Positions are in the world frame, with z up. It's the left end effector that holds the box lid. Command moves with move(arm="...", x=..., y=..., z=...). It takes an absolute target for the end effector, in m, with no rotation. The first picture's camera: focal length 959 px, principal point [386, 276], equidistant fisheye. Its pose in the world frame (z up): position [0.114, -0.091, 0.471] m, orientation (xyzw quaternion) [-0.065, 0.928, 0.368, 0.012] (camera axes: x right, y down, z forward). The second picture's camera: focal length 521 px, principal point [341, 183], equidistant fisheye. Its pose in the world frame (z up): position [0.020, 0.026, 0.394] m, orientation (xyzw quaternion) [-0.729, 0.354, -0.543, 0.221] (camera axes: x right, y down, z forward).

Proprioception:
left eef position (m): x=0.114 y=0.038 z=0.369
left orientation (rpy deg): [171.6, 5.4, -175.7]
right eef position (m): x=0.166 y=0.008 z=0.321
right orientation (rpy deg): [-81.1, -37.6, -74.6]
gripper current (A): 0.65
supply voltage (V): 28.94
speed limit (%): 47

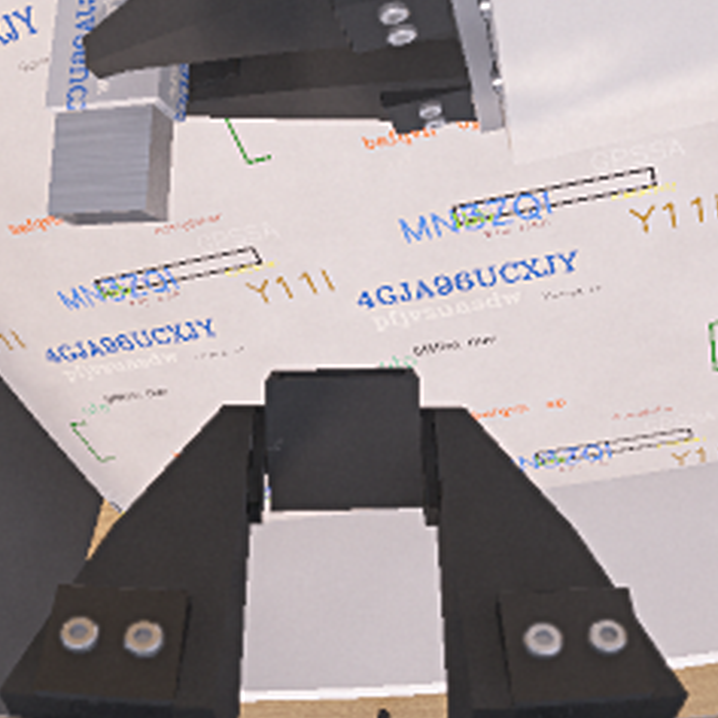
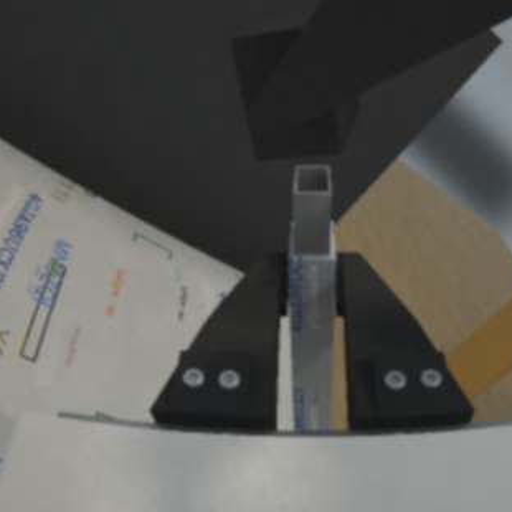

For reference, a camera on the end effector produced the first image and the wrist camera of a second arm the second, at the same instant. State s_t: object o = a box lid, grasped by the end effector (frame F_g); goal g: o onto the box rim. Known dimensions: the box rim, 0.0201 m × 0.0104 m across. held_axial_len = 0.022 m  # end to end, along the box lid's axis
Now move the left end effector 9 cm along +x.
move(arm="left", x=0.204, y=0.038, z=0.369)
